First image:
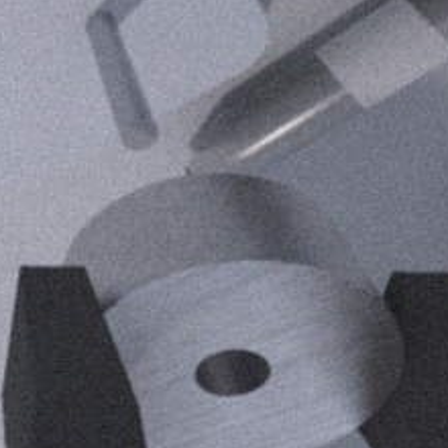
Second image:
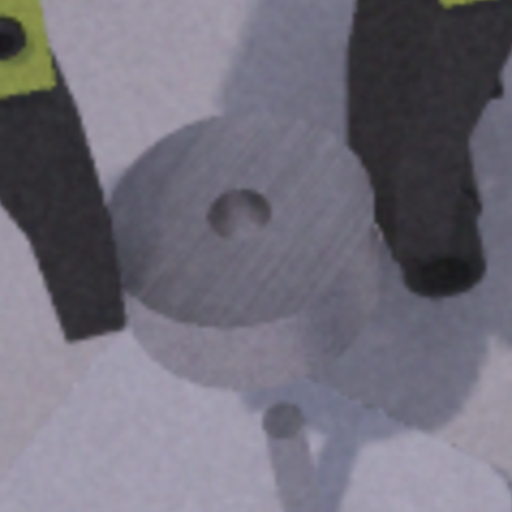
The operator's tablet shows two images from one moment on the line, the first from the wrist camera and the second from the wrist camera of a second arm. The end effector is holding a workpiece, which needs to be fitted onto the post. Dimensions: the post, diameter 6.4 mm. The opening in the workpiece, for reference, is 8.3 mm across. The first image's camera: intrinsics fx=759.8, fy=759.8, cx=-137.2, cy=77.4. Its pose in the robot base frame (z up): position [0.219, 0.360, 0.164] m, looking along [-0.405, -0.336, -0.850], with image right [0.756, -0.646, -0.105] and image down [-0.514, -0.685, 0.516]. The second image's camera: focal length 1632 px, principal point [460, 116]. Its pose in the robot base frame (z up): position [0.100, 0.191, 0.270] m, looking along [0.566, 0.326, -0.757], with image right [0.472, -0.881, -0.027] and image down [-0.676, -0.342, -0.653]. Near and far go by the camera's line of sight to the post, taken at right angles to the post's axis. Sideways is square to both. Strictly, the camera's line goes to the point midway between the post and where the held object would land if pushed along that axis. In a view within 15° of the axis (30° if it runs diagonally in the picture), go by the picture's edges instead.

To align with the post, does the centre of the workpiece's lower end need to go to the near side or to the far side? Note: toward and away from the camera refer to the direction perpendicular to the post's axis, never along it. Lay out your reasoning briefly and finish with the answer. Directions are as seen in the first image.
The first image: leading end at [197, 277], post at [139, 135]
The second image: leading end at [253, 280], post at [282, 420]
Let g be the gap along the axis, d the offset away from the first image's camera, and s the offset to the right in the first image
s ≈ 1.0 mm
In the first image it looks 19.7 mm out along the axis: 0.61 g + 0.8 d = 19.7
In the second image it looks 19.3 mm out along the axis: 0.52 g - 0.72 d + 0.46 s = 19.3
Solving: g = 34.2 mm, d = -1.5 mm
So: Far side
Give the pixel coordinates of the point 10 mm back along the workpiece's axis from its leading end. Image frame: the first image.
[219, 339]
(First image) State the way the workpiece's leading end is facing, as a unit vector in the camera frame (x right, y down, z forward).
[0.10, -0.51, 0.85]
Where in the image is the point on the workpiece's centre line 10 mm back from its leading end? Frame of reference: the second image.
[244, 236]
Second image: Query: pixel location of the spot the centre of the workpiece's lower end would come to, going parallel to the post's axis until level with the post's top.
[281, 411]
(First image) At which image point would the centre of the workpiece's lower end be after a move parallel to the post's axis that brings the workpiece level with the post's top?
[142, 127]
